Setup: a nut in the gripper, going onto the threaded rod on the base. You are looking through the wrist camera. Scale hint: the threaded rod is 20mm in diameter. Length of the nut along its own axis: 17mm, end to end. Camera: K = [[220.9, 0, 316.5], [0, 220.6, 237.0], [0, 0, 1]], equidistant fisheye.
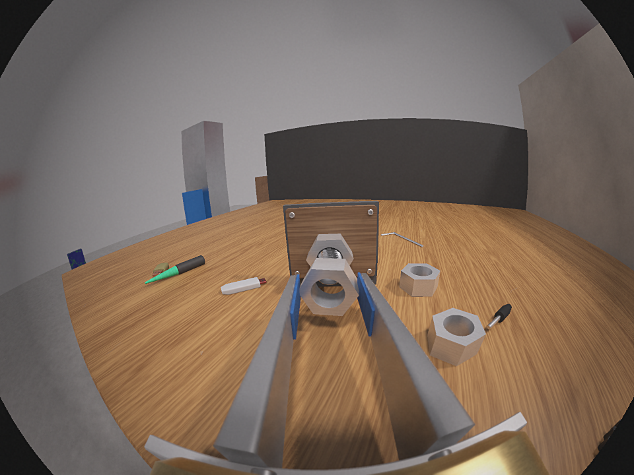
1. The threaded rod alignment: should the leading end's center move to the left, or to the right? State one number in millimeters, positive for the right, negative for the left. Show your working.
Leading end at (330, 280), threaded rod at (329, 273)
Gap along the axis ≈ 5.3 mm
Pushed straight on, it lands at (331, 276)
Its miss has a component of 1.9 px to the right
Scale that way ≈ 1.47 px/mm
Offset = 1.9 / 1.47 = 1.3 mm
Final answer: -1.3

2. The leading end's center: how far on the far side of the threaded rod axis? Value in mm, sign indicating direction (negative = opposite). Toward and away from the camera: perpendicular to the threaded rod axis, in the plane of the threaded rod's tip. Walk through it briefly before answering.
Leading end at (330, 280), threaded rod at (329, 273)
Gap along the axis ≈ 5.3 mm
Pushed straight on, it lands at (331, 276)
Its miss has a component of 3.7 px further from the camera
Scale that way ≈ 1.3 px/mm
Offset = 3.7 / 1.3 = 2.8 mm
Final answer: +2.8

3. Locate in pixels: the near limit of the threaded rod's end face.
(329, 260)

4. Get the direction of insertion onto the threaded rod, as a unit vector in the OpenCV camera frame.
[0.07, -0.29, 0.95]

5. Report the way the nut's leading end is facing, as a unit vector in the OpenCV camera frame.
[0.17, -0.30, 0.94]

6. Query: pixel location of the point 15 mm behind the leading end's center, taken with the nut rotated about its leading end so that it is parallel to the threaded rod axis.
(330, 292)
